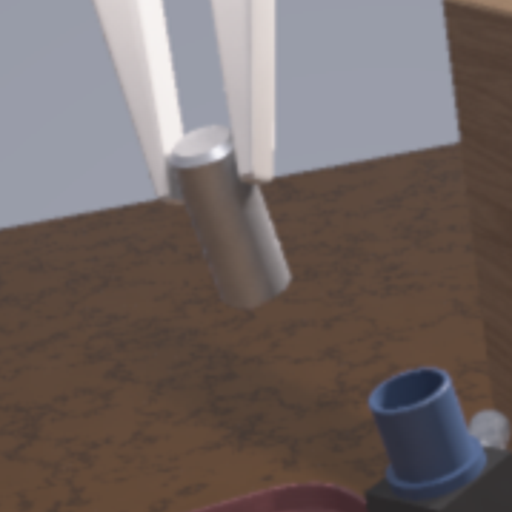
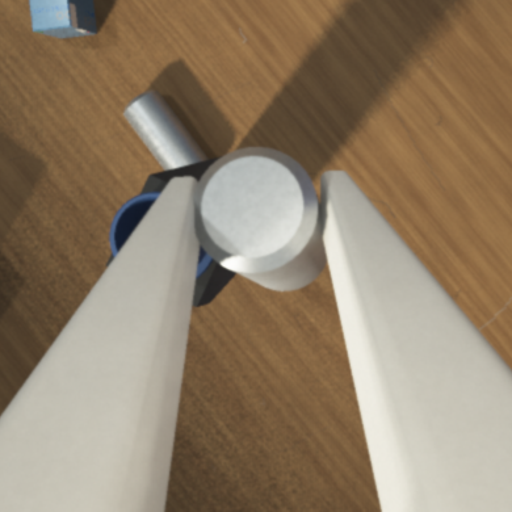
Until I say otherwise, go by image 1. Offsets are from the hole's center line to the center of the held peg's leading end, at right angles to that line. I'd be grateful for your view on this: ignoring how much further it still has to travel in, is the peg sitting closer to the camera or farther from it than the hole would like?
farther

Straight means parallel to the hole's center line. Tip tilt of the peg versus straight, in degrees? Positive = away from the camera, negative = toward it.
+6.4°

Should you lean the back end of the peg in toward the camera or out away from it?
away

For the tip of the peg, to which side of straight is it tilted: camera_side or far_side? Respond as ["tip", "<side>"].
["tip", "far_side"]

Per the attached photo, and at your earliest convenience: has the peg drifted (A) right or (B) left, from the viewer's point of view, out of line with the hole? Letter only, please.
B
